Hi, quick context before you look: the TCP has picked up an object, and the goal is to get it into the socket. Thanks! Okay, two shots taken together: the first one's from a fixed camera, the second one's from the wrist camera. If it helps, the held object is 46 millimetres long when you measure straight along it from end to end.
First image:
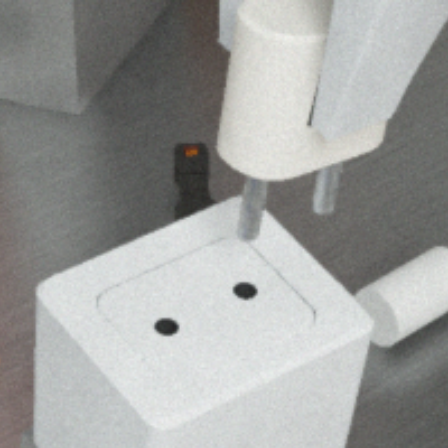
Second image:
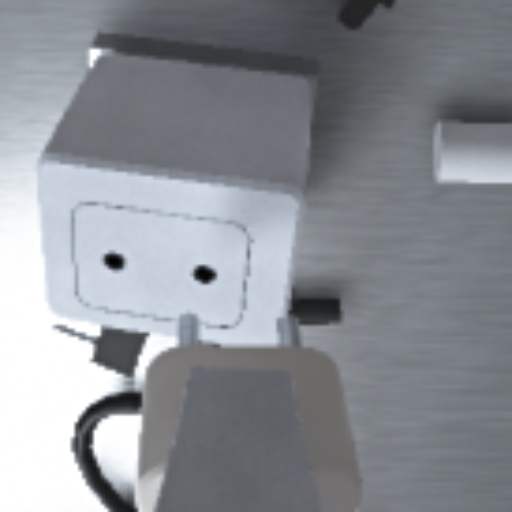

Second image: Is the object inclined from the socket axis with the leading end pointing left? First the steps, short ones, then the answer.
Leading end at [238, 321]
10 mm back along its center line: [240, 354]
If it were straight, that would be at [232, 358]
The difference has a component of 6.4 px right
At about 5.43 px/mm, that's 6.4 / 5.43 = 1.2 mm
Its rear end leans asin(1.2 / 10) = 7° that way, so its leading end points left
So: yes
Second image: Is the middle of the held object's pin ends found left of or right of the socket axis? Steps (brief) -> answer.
Leading end at [238, 321], socket at [159, 268]
Gap along the axis ≈ 13.3 mm
Pushed straight in, it lands at [245, 277]
Its miss has a component of 86.1 px right
Scale that way ≈ 4.86 px/mm
Offset = 86.1 / 4.86 = 17.7 mm
So: right
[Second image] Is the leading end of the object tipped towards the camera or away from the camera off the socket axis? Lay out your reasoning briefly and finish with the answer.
Leading end at [238, 321]
10 mm back along its center line: [240, 354]
If it were straight, that would be at [232, 358]
The difference has a component of 4.6 px towards the camera
At about 3.71 px/mm, that's 4.6 / 3.71 = 1.2 mm
Its rear end leans asin(1.2 / 10) = 7° that way, so its leading end points away from the camera
So: away
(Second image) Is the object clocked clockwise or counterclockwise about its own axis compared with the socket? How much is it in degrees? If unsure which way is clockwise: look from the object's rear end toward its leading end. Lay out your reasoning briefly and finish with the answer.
Across its leading end, its midline runs from [178, 319] to [298, 322]
Matched to the socket, that would run from [178, 318] to [297, 323]
So it's rolled about 2° counterclockwise
So: 2 degrees counterclockwise
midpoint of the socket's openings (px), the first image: [206, 308]
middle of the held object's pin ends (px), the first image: [284, 223]
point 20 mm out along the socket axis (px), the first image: [215, 233]
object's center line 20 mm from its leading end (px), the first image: [302, 132]
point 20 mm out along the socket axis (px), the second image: [140, 335]
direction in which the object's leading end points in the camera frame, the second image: [-0.07, -0.40, 0.91]
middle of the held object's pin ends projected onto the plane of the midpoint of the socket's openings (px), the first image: [276, 272]
